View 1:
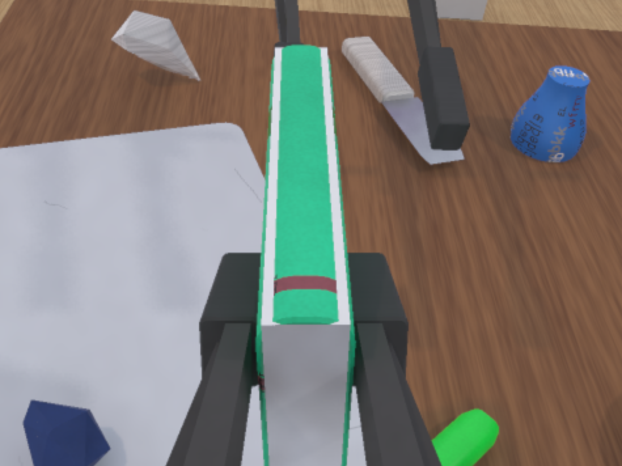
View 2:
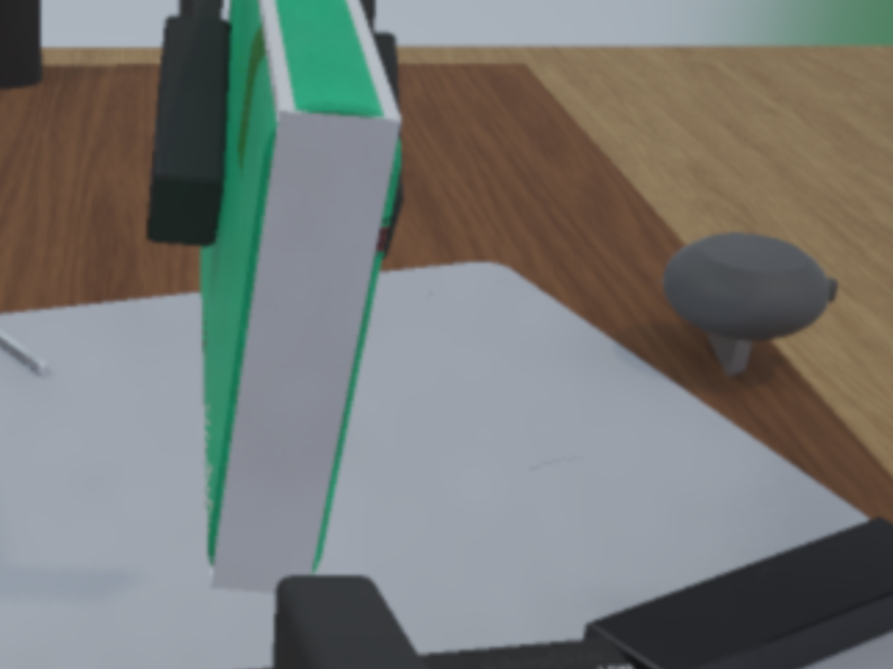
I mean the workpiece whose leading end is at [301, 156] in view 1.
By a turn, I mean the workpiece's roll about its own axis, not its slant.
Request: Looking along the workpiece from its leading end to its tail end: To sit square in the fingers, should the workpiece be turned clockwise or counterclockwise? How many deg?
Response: 0.0°
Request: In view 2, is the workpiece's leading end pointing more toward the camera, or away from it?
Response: toward
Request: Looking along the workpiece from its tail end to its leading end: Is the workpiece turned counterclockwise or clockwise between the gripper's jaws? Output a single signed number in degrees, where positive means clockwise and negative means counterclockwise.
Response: 0.0
